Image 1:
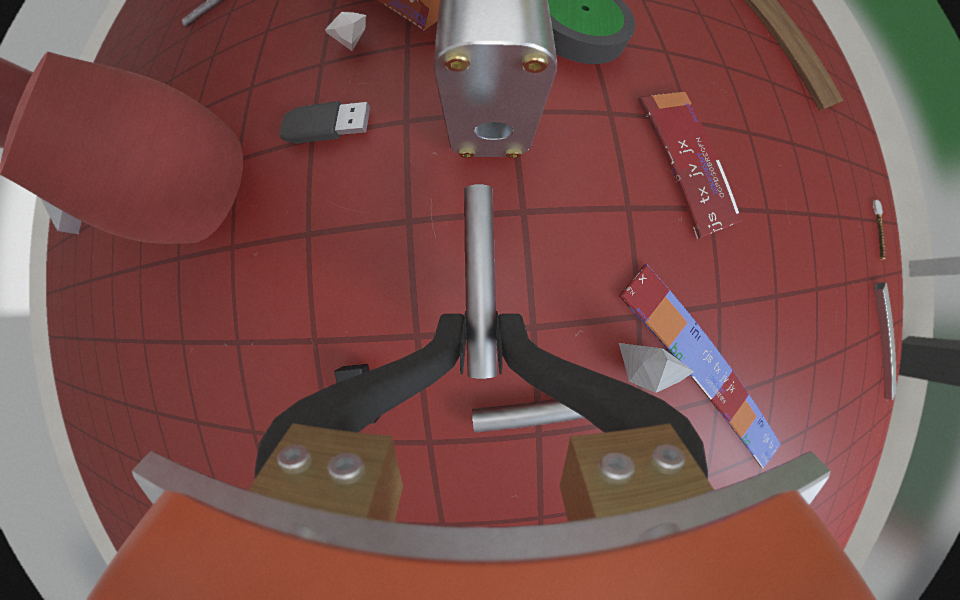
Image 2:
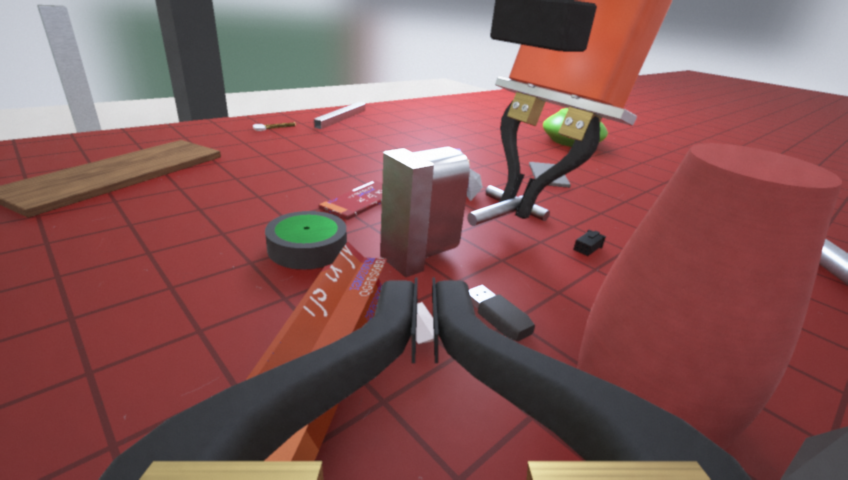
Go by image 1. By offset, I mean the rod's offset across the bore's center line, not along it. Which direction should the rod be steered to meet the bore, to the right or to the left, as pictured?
It should be steered to the right.
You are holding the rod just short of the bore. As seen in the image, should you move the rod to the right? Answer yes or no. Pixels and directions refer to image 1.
Yes
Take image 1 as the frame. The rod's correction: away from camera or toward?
Toward the camera.
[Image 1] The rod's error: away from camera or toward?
Away from the camera.
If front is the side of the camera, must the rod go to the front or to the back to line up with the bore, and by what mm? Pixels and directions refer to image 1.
To the front, 5.9 mm.
